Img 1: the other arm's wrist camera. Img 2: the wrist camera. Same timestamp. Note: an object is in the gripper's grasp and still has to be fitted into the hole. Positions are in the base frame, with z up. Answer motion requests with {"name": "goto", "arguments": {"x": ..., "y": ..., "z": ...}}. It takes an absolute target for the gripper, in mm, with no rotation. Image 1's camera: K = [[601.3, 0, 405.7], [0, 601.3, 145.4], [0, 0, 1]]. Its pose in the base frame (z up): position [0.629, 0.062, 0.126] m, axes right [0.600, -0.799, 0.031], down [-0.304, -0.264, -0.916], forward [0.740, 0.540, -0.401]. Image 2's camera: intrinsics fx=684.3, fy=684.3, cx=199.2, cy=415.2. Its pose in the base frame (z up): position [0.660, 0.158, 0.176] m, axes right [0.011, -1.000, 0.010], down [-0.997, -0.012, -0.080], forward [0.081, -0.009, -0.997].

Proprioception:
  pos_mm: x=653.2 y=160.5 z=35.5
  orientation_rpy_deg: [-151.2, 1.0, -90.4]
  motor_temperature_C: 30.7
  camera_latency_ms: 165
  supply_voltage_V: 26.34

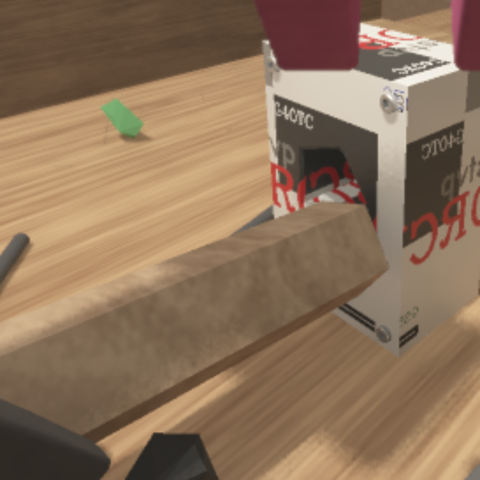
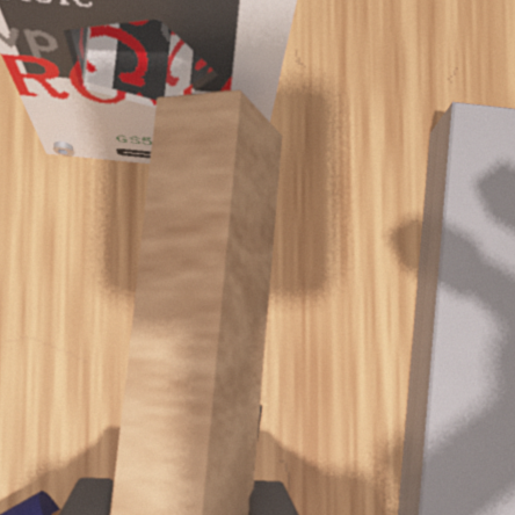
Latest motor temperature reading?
30.7 C

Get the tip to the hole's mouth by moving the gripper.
{"name": "goto", "arguments": {"x": 661.1, "y": 176.3, "z": 43.2}}
